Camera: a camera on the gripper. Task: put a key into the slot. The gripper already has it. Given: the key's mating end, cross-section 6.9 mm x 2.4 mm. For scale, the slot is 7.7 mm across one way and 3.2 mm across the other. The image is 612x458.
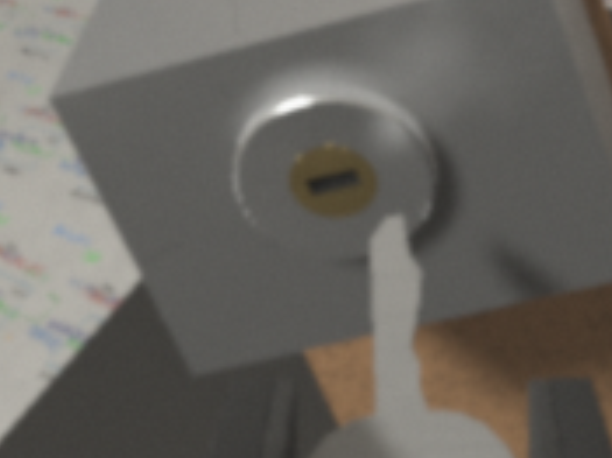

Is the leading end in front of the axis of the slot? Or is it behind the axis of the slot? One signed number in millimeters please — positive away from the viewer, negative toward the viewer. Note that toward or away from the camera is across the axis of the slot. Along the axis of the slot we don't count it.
-1.4
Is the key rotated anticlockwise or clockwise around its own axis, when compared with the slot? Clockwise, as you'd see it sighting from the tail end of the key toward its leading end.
clockwise
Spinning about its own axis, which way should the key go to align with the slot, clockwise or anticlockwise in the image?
It should go anticlockwise.
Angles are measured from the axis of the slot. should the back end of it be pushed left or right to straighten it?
left
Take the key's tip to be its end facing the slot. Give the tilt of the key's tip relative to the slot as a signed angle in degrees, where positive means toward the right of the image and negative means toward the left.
-8°
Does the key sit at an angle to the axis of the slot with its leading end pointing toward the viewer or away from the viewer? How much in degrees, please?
toward, 19°
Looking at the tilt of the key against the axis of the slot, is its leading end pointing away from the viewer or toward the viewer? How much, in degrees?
toward, 19°
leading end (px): [395, 220]
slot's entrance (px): [333, 182]
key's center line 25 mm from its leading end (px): [406, 428]
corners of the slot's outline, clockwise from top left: [304, 179], [354, 167], [362, 184], [312, 196]
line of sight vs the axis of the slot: 43°
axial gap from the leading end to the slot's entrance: 7.2 mm
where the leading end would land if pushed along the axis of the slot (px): [397, 181]
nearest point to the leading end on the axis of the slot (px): [327, 221]
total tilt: 20°
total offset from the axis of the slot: 9.3 mm
